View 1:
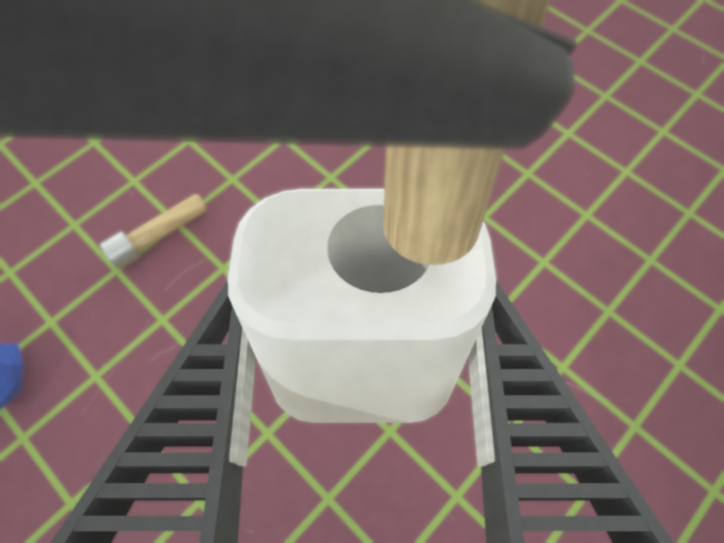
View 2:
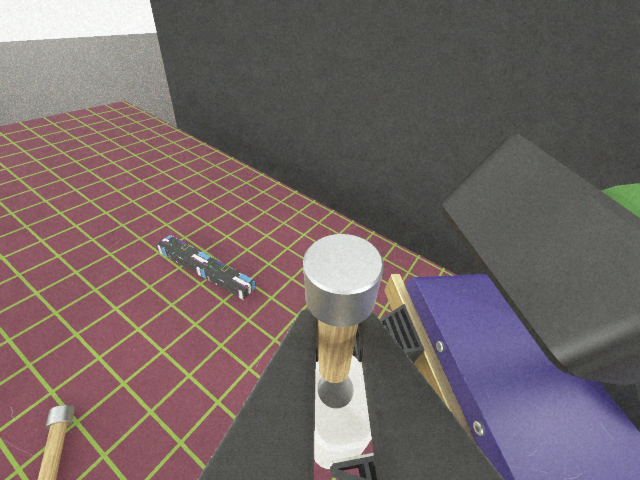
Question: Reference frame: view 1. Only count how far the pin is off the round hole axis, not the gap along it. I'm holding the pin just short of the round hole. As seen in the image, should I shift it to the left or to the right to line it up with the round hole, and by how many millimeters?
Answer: To the left, 6.1 mm
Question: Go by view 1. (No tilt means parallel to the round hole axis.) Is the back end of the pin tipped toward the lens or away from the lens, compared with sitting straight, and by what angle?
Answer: Away from the lens, 1.7°
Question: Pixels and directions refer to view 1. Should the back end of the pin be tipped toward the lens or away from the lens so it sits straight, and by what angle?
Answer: Toward the lens, 1.7°
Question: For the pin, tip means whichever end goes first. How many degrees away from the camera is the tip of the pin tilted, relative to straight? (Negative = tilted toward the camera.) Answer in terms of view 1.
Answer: -1.7°
